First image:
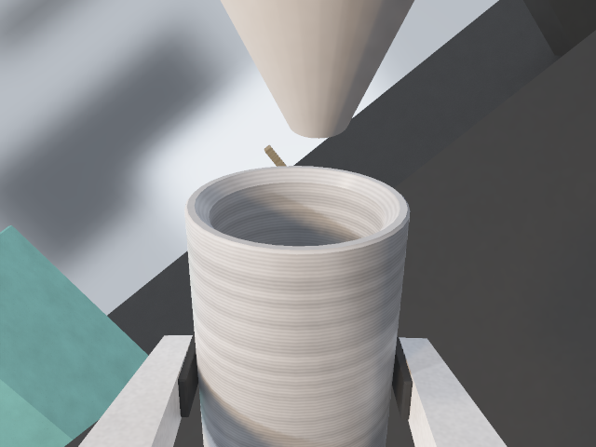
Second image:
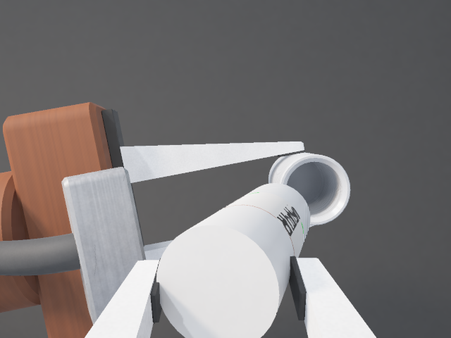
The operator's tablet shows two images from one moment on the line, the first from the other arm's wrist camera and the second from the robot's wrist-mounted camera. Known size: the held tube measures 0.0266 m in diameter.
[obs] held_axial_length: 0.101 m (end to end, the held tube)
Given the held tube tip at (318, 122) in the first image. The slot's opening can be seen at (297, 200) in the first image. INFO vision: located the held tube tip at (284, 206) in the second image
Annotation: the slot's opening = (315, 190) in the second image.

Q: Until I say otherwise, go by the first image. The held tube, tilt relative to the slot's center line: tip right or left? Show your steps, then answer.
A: Tip at (318, 122)
10 mm back along its center line: (317, 34)
If it were straight, that would be at (320, 27)
The difference has a component of 3.3 px left
At about 9.84 px/mm, that's 3.3 / 9.84 = 0.3 mm
Its tail end leans asin(0.3 / 10) = 2° that way, so its tip points right
Answer: right
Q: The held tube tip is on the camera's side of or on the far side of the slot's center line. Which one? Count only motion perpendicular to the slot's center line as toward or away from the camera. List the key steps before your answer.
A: The first image: tip at (318, 122), slot at (297, 200)
The second image: tip at (284, 206), slot at (315, 190)
Let g be the gap along the axis, d the offset away from the first image's camera, and s the offset to the right in the first image
s ≈ 2.5 mm
In the first image it looks 8.7 mm out along the axis: 0.93 g + 0.38 d - 0.01 s = 8.7
In the second image it looks -7.9 mm out along the axis: 0.24 g + 0.76 d + 0.61 s = -7.9
Solving: g = 16.6 mm, d = -17.6 mm
Answer: camera's side
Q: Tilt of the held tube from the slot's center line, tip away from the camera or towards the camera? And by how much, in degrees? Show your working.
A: If it were straight, the held tube would be seen about 76° from end-on
It's seen about 60° from end-on
Its tail end leans 76 - 60 = 16° towards the camera, so its tip points away from the camera
Answer: 16° away
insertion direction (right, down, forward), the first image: [-0.01, 0.91, 0.41]
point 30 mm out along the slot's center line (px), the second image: (330, 199)
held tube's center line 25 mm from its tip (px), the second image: (275, 217)
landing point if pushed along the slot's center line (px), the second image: (279, 201)
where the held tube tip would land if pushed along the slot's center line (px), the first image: (314, 254)
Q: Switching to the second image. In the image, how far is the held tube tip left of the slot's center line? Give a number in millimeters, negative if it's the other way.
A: 17.1
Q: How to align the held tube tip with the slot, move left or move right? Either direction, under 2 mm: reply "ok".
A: right
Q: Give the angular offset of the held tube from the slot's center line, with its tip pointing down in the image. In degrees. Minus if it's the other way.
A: -1
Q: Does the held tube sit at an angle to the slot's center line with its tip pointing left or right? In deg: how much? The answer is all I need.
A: 16° right
